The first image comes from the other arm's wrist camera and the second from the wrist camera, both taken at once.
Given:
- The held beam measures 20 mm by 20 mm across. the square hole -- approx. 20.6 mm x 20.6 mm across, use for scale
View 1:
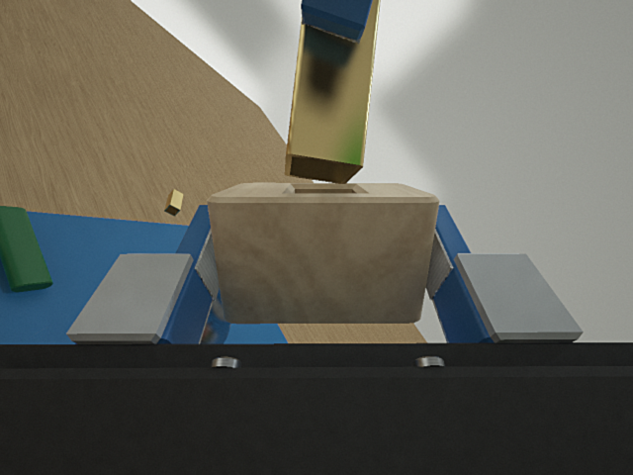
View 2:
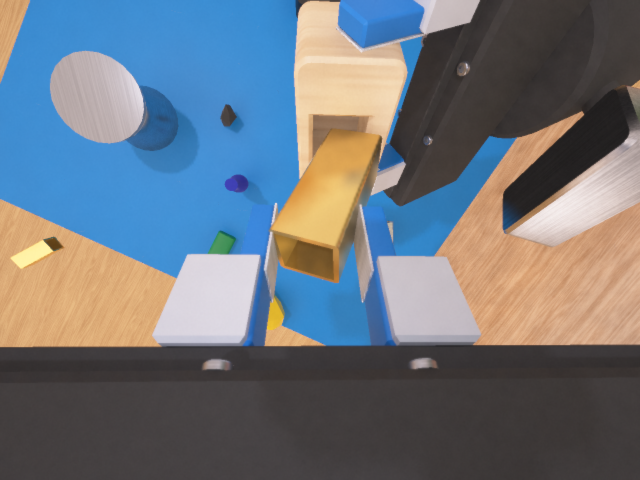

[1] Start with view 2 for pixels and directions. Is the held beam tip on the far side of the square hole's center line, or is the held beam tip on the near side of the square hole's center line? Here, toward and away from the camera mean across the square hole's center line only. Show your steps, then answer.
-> View 2: tip at [354, 155], square hole at [338, 142]
View 1: tip at [319, 171], square hole at [324, 187]
Let g be the gap along the axis, d the offset away from view 2's camera, and s the offset to the right in view 2
s ≈ 5.8 mm
In view 2 it looks 5.4 mm out along the axis: 0.66 g + 0.75 d - 0.03 s = 5.4
In view 1 it looks 4.6 mm out along the axis: 0.99 g - 0.03 d - 0.12 s = 4.6
Solving: g = 5.4 mm, d = 2.7 mm
Final answer: far side
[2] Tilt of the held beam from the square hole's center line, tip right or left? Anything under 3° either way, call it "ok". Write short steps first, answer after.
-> Tip at [354, 155]
50 mm back along its center line: [307, 256]
If it were straight, that would be at [364, 274]
The difference has a component of 55.0 px left
At about 3.35 px/mm, that's 55.0 / 3.35 = 16.4 mm
Its rear end leans asin(16.4 / 50) = 19° that way, so its tip points right
Final answer: right
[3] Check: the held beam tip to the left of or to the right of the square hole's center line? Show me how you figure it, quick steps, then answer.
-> Tip at [354, 155], square hole at [338, 142]
Gap along the axis ≈ 5.4 mm
Pushed straight in, it lands at [353, 145]
Its miss has a component of 14.6 px right
Scale that way ≈ 2.51 px/mm
Offset = 14.6 / 2.51 = 5.8 mm
Final answer: right
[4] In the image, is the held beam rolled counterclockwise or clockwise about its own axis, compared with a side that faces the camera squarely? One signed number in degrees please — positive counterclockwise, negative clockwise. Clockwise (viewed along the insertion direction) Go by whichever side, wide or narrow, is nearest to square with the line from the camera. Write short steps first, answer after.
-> Across its tip, its midline runs from [330, 151] to [379, 159]
Square to the camera, that would run from [331, 144] to [376, 166]
So it's rolled about 19° counterclockwise
Final answer: +19
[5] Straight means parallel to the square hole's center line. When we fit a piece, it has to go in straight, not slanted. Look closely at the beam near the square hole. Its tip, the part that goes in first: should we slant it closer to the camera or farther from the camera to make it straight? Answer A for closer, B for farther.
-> A
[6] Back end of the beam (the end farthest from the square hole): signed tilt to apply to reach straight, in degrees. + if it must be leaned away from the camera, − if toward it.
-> 10°
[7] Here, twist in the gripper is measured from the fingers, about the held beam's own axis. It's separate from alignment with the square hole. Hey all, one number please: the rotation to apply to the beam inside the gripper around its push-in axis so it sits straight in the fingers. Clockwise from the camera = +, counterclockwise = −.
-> 6°
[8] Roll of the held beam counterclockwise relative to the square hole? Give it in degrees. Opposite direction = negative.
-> +7
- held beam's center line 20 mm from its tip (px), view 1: [327, 103]
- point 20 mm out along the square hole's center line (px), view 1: [325, 117]
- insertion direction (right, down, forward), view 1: [0.00, 0.94, 0.33]
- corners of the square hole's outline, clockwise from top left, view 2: [312, 118], [369, 119], [359, 161], [312, 160]
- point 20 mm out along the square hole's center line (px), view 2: [340, 181]
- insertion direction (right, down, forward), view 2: [-0.01, -0.89, 0.45]
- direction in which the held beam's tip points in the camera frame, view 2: [0.34, -0.77, 0.53]
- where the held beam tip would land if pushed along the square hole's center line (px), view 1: [319, 190]
